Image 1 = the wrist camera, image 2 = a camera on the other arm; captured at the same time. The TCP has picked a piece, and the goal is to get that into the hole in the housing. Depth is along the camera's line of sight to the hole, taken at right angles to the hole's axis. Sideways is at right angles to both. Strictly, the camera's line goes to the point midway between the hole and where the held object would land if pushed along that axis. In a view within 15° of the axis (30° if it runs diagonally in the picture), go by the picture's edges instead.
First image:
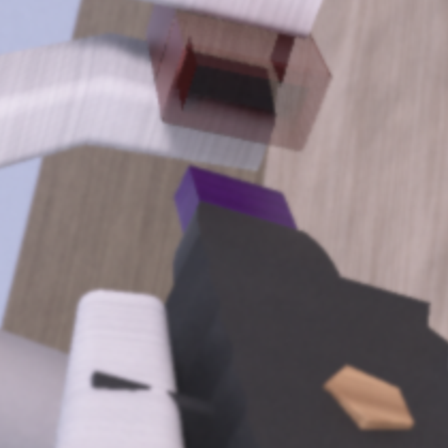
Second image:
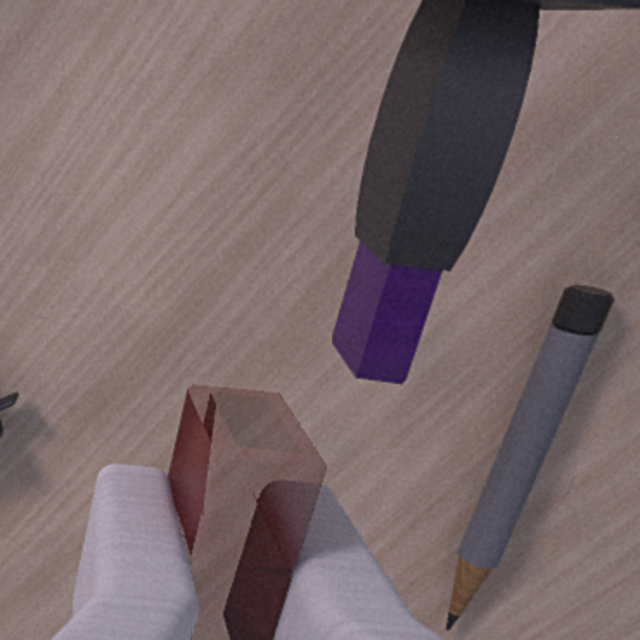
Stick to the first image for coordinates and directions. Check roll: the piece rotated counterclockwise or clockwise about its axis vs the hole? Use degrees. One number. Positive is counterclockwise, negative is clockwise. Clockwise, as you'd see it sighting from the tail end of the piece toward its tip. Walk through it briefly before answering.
Across its tip, its midline runs from (183, 179) to (272, 206)
Matched to the hole, that would run from (181, 183) to (274, 201)
So it's rolled about 6° clockwise
Final answer: -6

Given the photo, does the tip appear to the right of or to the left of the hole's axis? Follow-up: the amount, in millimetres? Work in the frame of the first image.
4.5 mm left

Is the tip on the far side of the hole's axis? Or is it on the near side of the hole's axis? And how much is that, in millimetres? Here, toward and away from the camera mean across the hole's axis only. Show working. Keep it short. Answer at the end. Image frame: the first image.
The first image: tip at (227, 192), hole at (245, 99)
The second image: tip at (365, 362), hole at (253, 420)
Let g be the gap along the axis, d the offset away from the first image's camera, and s the offset to the right in the first image
s ≈ -4.5 mm
In the first image it looks 8.8 mm out along the axis: 0.4 g + 0.92 d + 0.04 s = 8.8
In the second image it looks 7.0 mm out along the axis: 0.93 g + 0.28 d + 0.23 s = 7.0
Solving: g = 6.6 mm, d = 6.9 mm
Final answer: 6.9 mm to the far side

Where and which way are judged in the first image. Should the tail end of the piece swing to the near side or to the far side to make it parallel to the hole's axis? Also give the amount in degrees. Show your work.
Tip at (227, 192)
30 mm back along its center line: (278, 347)
If it were straight, that would be at (266, 340)
The difference has a component of 9.7 px to the far side
At about 9.33 px/mm, that's 9.7 / 9.33 = 1.0 mm
Its tail end leans asin(1.0 / 30) = 2° that way, so its tip points to the near side
Final answer: 2 deg to the near side

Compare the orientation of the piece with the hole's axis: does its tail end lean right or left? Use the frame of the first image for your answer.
right

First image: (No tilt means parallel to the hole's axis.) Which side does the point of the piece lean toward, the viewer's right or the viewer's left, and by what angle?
The viewer's left, 2°
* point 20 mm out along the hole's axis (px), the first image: (271, 178)
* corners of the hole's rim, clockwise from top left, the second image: (210, 391), (267, 397), (301, 452), (237, 446)
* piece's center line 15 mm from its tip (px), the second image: (419, 188)
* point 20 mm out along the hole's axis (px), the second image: (311, 198)
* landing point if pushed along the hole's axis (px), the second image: (344, 429)
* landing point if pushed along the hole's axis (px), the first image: (221, 167)
